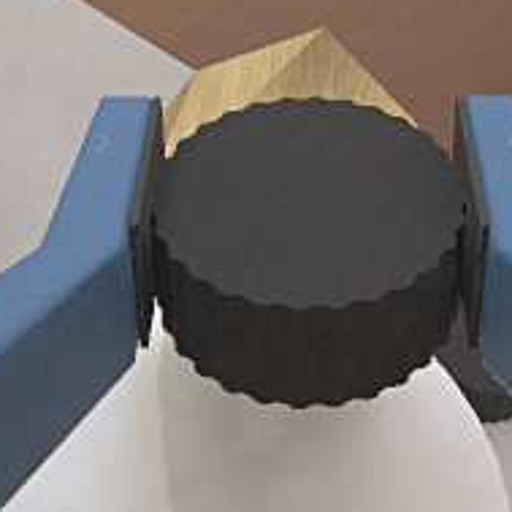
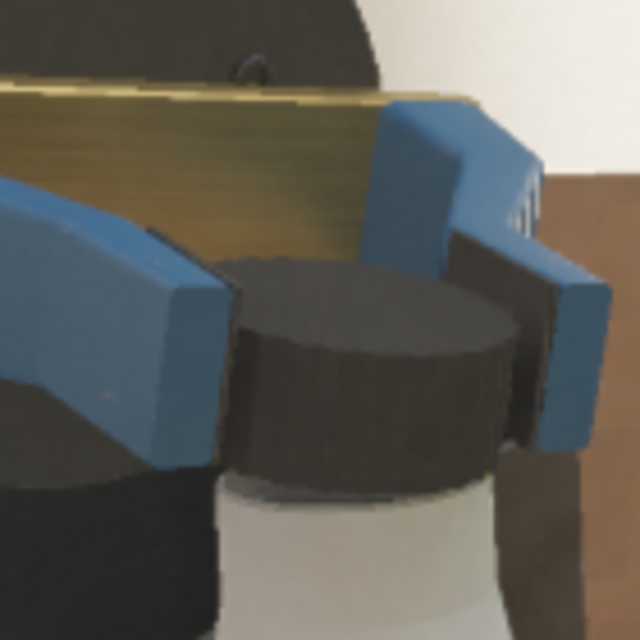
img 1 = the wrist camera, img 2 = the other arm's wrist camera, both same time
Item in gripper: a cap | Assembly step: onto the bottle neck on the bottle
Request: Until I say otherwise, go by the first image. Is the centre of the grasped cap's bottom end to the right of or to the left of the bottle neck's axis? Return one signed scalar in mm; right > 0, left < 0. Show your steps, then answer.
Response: Lower end at (308,284), bottle neck at (290,290)
Gap along the axis ≈ 3.2 mm
Pushed straight on, it lands at (304,303)
Its miss has a component of 16.6 px right
Scale that way ≈ 9.64 px/mm
Offset = 16.6 / 9.64 = 1.7 mm
Final answer: 1.7
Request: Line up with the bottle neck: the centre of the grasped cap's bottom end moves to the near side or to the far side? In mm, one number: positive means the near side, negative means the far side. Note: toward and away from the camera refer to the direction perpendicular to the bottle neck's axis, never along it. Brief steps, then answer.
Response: The first image: lower end at (308,284), bottle neck at (290,290)
The second image: lower end at (329,436), bottle neck at (353,471)
Let g be the gap along the axis, d the offset away from the first image's camera, and s the offset to the right in the first image
s ≈ 1.7 mm
In the first image it looks 0.9 mm out along the axis: 0.59 g + 0.8 d - 0.01 s = 0.9
In the second image it looks 3.2 mm out along the axis: 0.97 g - 0.22 d - 0.07 s = 3.2
Solving: g = 3.2 mm, d = -1.2 mm
Final answer: -1.2
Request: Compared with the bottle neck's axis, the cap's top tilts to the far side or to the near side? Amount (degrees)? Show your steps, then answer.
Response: Lower end at (308,284)
10 mm back along its center line: (308,208)
If it were straight, that would be at (321,220)
The difference has a component of 11.0 px to the far side
At about 8.11 px/mm, that's 11.0 / 8.11 = 1.4 mm
Its top leans asin(1.4 / 10) = 8° that way, so its lower end points to the near side
Final answer: Far side, 8 deg
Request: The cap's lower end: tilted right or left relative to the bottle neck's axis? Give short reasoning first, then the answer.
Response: Lower end at (308,284)
10 mm back along its center line: (308,208)
If it were straight, that would be at (321,220)
The difference has a component of 15.0 px left
At about 10.3 px/mm, that's 15.0 / 10.3 = 1.5 mm
Its top leans asin(1.5 / 10) = 9° that way, so its lower end points right
Final answer: Right
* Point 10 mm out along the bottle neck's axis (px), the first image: (301,228)
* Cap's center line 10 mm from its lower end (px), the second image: (344,327)
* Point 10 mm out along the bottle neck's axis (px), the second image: (348,360)
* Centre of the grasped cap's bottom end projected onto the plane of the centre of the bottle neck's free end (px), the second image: (331,471)
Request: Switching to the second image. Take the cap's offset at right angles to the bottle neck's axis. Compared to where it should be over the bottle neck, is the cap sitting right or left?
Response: left
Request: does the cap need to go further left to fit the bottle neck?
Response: no
